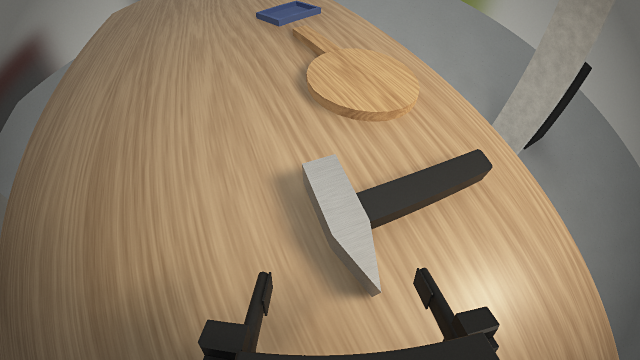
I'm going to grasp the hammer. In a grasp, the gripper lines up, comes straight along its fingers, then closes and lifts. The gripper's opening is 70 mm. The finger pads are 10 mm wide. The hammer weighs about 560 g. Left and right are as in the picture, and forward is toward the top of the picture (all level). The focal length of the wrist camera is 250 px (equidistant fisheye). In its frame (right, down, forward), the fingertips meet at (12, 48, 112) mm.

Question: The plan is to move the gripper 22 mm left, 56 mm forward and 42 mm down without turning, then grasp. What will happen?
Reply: A finger hits the hammer on the way in.

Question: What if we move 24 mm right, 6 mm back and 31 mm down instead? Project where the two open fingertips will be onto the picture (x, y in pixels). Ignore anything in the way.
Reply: (321, 298) and (432, 290)
